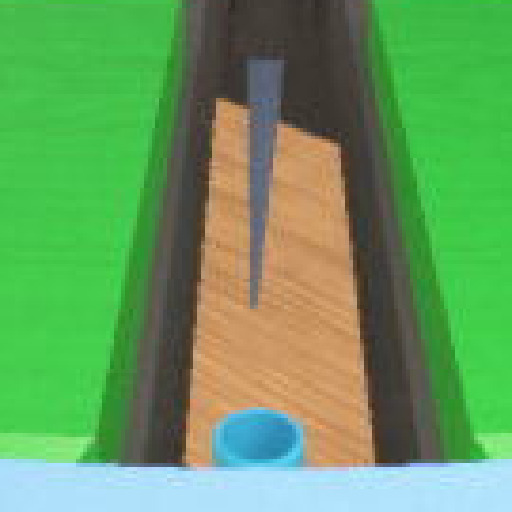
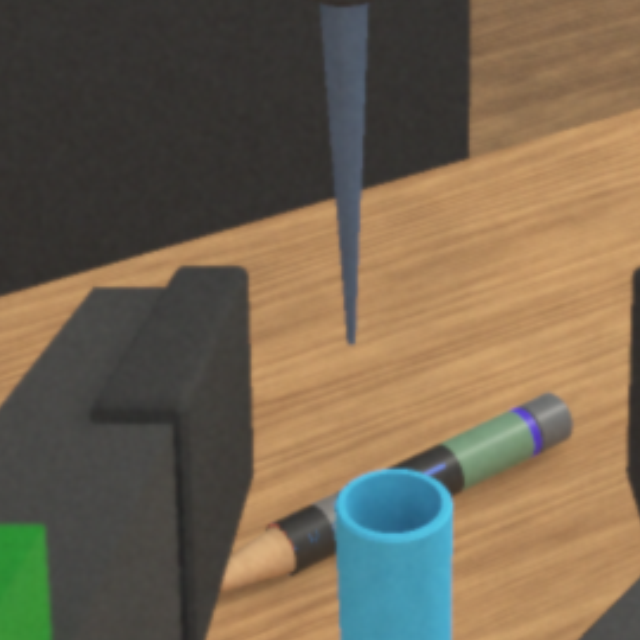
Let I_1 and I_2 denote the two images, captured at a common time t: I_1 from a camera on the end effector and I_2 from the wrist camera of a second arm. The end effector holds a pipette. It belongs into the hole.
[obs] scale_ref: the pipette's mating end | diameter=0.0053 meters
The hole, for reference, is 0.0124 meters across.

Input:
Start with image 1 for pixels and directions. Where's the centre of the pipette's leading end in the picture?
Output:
(254, 305)

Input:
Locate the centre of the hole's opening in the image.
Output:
(259, 436)

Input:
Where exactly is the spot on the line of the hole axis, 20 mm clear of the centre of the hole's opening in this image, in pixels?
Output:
(259, 343)

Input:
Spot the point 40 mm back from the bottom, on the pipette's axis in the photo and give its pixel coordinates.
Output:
(265, 74)

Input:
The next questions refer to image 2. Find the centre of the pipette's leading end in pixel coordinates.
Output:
(351, 342)

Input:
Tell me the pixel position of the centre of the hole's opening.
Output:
(393, 502)

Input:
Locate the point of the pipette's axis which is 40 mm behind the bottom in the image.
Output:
(344, 27)

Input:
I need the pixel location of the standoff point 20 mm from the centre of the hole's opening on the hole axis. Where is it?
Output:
(391, 372)

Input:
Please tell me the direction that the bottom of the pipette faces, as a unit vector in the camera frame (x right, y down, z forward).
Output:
[-0.01, 0.85, 0.53]

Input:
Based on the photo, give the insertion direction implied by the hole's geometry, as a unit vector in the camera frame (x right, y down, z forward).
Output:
[-0.01, 0.83, 0.56]

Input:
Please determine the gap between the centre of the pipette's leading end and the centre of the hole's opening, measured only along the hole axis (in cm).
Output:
2.4 cm

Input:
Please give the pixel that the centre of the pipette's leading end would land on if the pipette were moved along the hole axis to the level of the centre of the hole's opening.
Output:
(356, 500)

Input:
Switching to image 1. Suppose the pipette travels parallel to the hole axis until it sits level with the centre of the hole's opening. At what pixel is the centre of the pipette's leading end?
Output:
(254, 417)

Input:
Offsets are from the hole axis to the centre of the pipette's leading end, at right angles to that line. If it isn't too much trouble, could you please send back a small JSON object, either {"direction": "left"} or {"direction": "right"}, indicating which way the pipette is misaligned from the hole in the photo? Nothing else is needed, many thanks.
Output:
{"direction": "left"}

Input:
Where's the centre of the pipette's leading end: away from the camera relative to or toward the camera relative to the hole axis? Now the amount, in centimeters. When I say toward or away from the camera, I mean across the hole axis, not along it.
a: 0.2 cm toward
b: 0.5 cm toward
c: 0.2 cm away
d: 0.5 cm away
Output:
d

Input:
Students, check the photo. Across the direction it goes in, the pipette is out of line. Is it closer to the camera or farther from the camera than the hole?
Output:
Farther

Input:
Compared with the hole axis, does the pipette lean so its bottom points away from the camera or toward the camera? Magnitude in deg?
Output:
0°

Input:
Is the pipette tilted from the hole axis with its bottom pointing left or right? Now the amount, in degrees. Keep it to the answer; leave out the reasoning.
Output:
left, 2°

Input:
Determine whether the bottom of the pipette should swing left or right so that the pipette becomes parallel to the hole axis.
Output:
right
